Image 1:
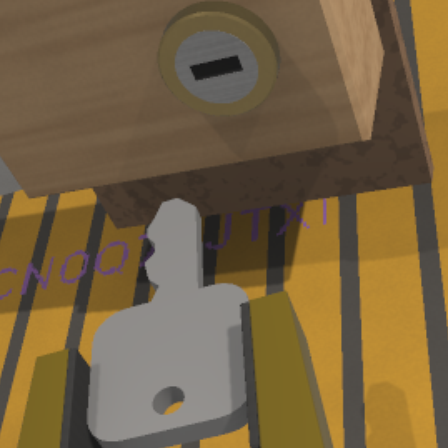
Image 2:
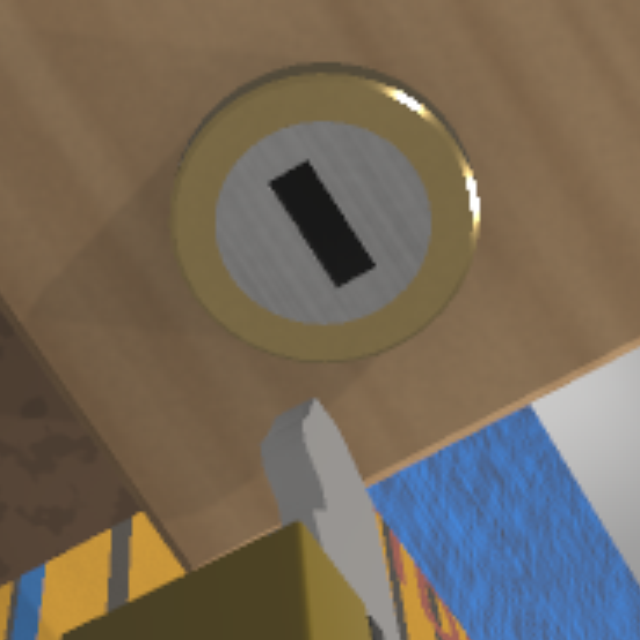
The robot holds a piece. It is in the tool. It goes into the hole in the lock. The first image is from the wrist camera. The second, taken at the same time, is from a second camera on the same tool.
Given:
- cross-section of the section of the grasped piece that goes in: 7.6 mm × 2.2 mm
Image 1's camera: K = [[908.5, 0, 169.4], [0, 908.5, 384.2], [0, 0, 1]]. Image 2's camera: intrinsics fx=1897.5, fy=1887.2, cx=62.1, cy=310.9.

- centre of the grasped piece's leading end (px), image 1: (172, 205)
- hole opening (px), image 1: (216, 68)
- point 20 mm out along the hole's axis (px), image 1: (190, 152)
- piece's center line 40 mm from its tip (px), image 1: (173, 435)
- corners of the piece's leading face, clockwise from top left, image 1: (162, 202), (177, 197), (183, 209), (168, 213)
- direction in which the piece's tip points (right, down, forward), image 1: [0.00, -0.78, 0.63]
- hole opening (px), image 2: (322, 224)
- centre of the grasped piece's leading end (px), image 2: (307, 422)
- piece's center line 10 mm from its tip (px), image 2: (329, 556)
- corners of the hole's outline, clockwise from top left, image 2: (267, 182), (307, 159), (376, 266), (336, 288)
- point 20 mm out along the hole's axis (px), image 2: (316, 340)
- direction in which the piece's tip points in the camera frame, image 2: [0.01, -0.54, 0.84]
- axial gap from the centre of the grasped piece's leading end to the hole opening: 31.0 mm
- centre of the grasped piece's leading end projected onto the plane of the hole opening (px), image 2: (317, 223)
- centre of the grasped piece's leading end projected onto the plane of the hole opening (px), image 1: (215, 69)
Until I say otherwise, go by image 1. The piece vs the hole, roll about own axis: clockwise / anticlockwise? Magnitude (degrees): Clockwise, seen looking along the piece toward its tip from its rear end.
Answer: clockwise, 1 deg
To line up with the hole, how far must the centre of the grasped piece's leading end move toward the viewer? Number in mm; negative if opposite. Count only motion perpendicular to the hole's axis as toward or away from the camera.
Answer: 0.3
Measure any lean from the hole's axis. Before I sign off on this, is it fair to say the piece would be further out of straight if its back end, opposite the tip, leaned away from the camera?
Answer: No
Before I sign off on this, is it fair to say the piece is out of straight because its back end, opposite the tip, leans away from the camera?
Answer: No
